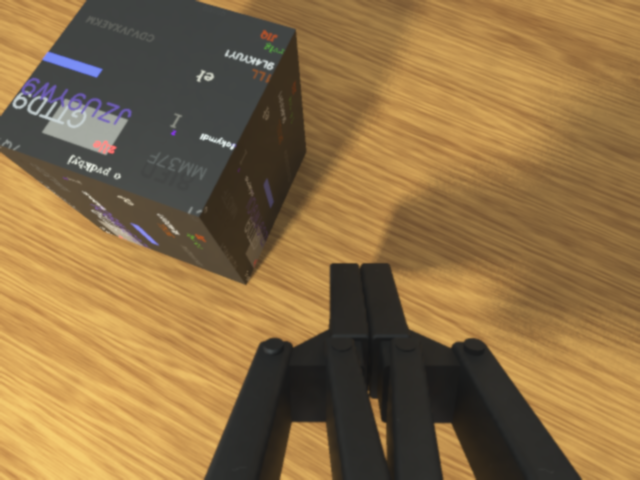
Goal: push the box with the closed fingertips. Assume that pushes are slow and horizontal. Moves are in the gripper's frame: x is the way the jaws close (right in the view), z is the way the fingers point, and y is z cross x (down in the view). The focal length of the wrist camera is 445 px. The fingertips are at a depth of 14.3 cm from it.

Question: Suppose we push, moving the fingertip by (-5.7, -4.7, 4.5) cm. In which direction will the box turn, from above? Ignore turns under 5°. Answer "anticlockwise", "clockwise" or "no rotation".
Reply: anticlockwise
